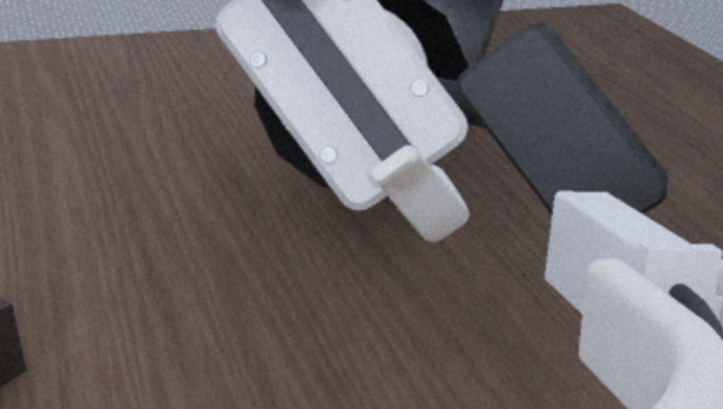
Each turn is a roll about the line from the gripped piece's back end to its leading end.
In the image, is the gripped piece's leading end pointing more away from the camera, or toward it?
away
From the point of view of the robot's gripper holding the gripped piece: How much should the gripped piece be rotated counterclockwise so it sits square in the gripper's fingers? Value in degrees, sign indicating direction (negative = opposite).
+1.5
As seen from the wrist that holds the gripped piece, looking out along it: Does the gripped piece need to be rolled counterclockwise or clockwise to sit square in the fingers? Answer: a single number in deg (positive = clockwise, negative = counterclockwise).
-1.5
